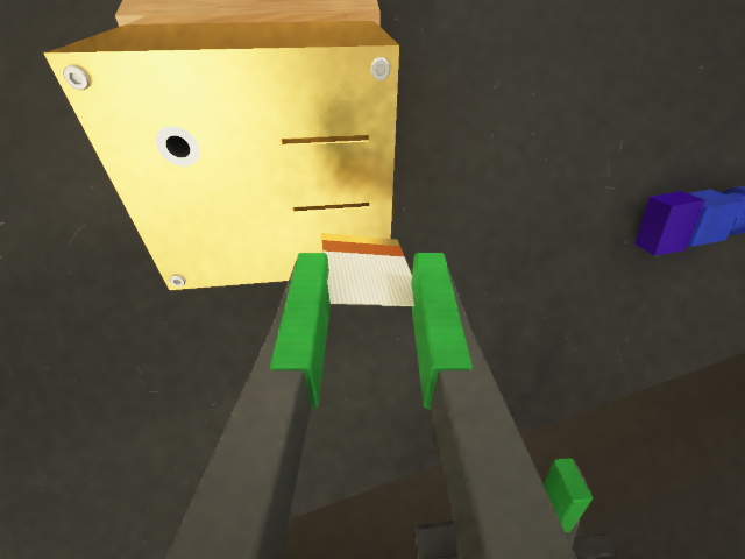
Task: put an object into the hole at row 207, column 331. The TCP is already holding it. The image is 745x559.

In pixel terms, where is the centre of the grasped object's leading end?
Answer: (360, 237)
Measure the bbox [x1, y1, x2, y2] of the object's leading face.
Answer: [322, 233, 396, 241]
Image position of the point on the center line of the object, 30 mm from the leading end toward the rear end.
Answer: (376, 297)
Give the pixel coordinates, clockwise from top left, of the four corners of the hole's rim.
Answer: (293, 207), (368, 203), (368, 206), (294, 211)
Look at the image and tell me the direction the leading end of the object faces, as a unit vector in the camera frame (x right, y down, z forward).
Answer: [-0.18, -0.66, 0.73]
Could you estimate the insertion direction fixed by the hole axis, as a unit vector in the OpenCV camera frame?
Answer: [-0.12, -0.67, 0.73]
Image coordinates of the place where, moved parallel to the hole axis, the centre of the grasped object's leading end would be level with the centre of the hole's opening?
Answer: (355, 210)
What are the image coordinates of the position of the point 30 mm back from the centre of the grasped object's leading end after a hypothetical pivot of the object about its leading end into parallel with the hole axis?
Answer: (371, 298)
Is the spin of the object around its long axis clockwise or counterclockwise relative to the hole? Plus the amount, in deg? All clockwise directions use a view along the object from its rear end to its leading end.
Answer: Clockwise, 13°
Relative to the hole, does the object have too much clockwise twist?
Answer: Yes.
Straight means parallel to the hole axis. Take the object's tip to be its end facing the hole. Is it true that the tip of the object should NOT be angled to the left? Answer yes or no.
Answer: yes
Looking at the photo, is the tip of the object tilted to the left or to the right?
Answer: To the left.
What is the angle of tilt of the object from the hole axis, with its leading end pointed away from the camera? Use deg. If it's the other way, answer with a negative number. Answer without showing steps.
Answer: 0
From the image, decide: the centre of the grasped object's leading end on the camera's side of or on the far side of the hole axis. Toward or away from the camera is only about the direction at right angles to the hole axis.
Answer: Far side
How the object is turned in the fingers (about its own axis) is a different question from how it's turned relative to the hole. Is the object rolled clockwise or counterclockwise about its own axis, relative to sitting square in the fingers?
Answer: Clockwise
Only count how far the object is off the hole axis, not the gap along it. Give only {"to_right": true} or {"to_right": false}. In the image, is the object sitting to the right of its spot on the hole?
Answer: {"to_right": true}
